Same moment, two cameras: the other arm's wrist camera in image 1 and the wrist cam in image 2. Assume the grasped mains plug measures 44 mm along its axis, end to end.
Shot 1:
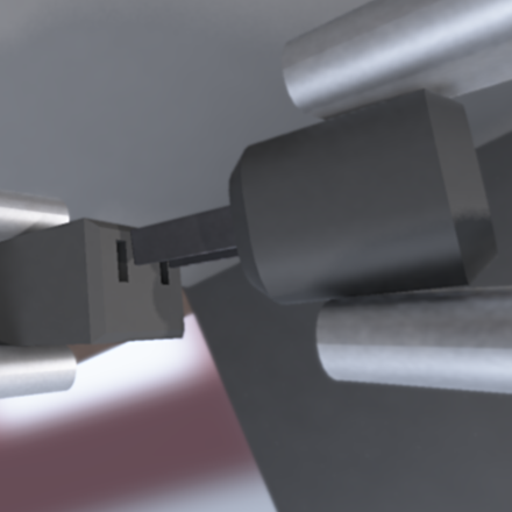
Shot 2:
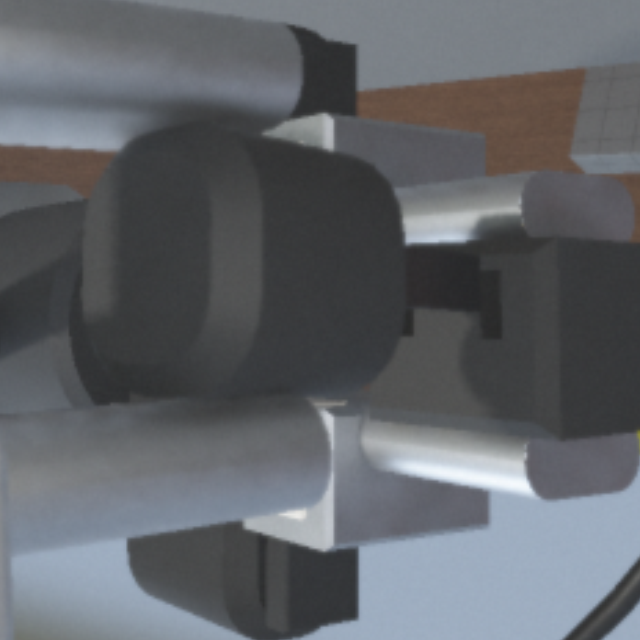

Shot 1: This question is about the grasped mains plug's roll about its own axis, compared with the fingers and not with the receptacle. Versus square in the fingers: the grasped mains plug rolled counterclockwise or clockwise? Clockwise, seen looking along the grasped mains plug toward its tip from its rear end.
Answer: Clockwise
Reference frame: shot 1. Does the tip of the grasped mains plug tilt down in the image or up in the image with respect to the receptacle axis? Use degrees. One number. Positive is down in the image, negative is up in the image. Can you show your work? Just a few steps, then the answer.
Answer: Tip at (151, 250)
30 mm back along its center line: (342, 210)
If it were straight, that would be at (336, 215)
The difference has a component of 4.2 px up in the image
At about 7.22 px/mm, that's 4.2 / 7.22 = 0.6 mm
Its rear end leans asin(0.6 / 30) = 1° that way, so its tip points down in the image
Answer: 1
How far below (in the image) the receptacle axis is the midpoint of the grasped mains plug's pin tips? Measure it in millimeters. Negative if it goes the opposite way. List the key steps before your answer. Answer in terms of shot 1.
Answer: Tip at (151, 250), receptacle at (143, 263)
Gap along the axis ≈ 2.3 mm
Pushed straight in, it lands at (141, 252)
Its miss has a component of 11.2 px up in the image
Scale that way ≈ 5.35 px/mm
Offset = 11.2 / 5.35 = 2.1 mm
Answer: -2.1
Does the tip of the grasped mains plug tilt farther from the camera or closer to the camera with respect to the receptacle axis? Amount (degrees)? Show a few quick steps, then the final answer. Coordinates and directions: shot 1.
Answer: If it were straight, the grasped mains plug would be seen about 56° from end-on
It's seen about 62° from end-on
Its rear end leans 62 - 56 = 6° farther from the camera, so its tip points closer to the camera
Answer: 6 degrees closer
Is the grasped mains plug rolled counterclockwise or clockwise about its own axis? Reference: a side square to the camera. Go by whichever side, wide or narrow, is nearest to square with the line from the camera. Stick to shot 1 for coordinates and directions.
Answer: Clockwise
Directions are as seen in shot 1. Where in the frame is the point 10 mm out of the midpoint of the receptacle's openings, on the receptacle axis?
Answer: (192, 255)
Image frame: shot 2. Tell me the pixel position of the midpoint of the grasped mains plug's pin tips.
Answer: (428, 286)
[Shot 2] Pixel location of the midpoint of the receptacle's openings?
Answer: (445, 304)
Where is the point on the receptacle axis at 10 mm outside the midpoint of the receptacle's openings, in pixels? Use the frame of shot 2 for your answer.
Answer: (387, 303)
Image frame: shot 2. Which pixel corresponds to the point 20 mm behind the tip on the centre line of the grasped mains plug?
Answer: (318, 275)
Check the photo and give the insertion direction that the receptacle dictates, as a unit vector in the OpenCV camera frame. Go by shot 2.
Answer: [0.77, 0.07, 0.64]
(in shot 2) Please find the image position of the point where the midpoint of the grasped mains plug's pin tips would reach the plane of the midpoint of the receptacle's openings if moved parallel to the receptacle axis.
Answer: (441, 287)
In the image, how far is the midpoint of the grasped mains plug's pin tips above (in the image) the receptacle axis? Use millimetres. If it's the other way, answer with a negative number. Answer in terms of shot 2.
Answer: 2.0
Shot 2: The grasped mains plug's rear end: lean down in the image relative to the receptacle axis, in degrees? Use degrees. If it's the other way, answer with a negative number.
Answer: -2
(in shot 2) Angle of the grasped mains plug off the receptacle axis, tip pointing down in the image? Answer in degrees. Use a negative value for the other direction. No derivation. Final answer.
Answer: 2
